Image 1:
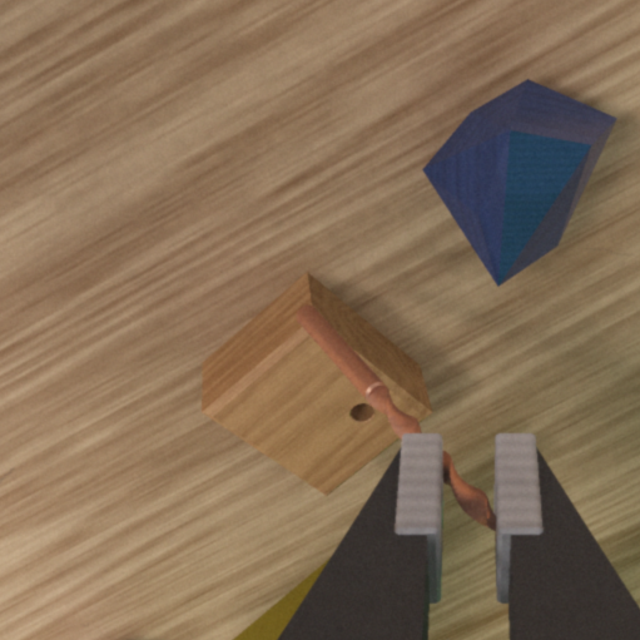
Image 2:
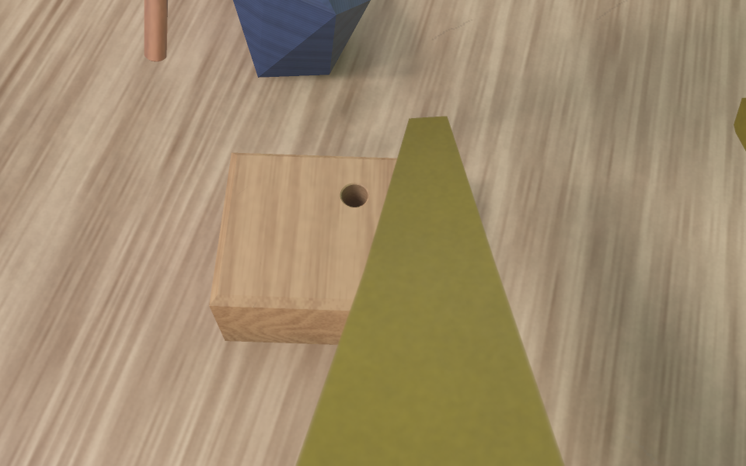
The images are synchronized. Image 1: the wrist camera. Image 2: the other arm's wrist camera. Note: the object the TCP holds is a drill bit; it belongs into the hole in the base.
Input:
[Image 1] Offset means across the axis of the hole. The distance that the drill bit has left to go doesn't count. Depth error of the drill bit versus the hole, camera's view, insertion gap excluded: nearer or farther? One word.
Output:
nearer
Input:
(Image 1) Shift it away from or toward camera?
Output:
Away
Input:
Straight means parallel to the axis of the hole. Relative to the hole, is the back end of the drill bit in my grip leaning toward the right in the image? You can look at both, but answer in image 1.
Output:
Yes
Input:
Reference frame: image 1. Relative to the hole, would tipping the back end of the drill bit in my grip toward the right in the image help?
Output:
No
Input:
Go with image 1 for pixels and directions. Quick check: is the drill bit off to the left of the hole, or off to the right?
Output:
It's off to the left.
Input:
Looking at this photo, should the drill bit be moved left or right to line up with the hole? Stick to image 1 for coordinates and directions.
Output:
It should be moved right.
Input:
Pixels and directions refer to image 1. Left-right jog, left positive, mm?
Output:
-8 mm
